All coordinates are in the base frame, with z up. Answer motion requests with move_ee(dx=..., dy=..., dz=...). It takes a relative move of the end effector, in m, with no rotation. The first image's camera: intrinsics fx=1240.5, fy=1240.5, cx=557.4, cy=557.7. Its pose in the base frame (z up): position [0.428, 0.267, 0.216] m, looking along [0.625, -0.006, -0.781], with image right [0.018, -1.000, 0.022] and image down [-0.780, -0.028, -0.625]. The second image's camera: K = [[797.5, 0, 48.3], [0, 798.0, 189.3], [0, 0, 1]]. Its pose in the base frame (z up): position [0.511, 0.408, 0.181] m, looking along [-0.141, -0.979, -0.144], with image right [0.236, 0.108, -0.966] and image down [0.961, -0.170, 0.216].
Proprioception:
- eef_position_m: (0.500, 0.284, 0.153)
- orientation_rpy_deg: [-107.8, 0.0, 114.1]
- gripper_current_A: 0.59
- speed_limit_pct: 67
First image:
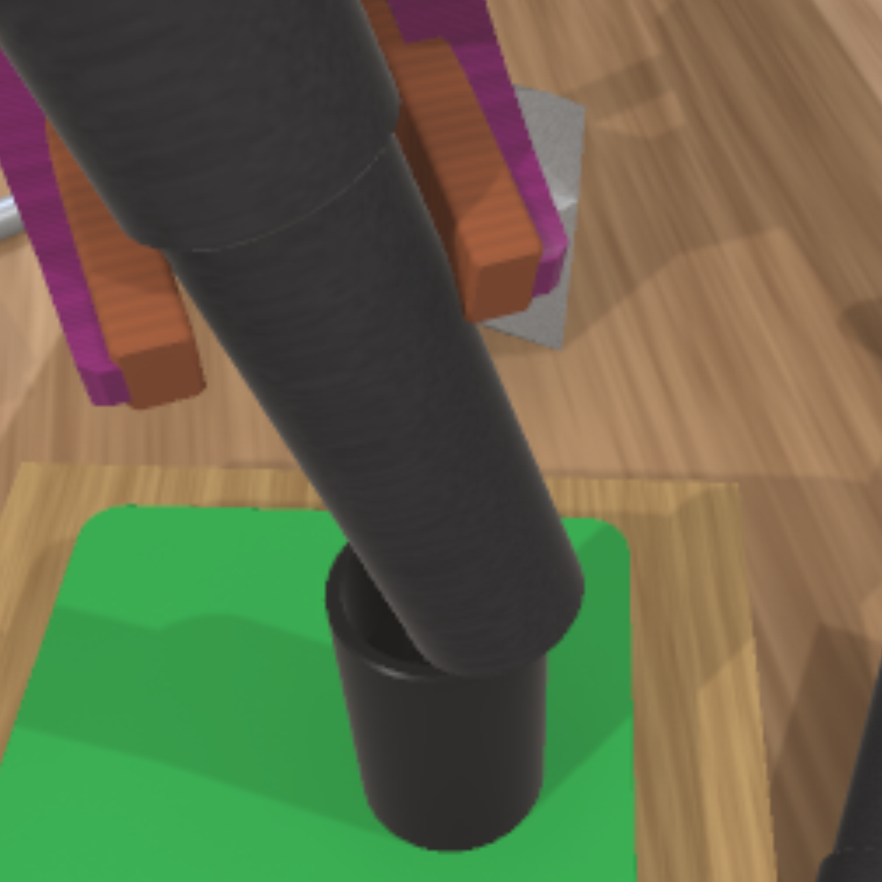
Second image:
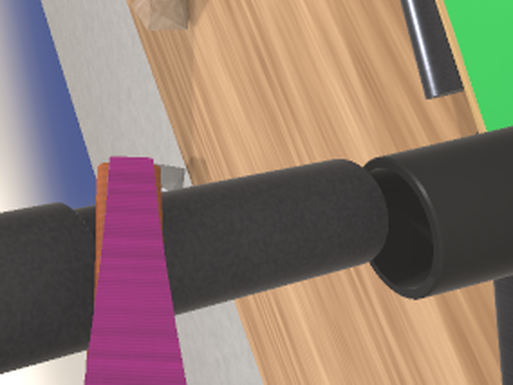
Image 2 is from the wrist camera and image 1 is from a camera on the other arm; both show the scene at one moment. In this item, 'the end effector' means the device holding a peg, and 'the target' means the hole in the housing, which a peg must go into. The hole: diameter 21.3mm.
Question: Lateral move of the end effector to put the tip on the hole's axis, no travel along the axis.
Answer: move_ee(dx=0.005, dy=0.007, dz=0.000)
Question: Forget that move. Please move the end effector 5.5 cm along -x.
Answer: move_ee(dx=-0.055, dy=0.000, dz=0.000)
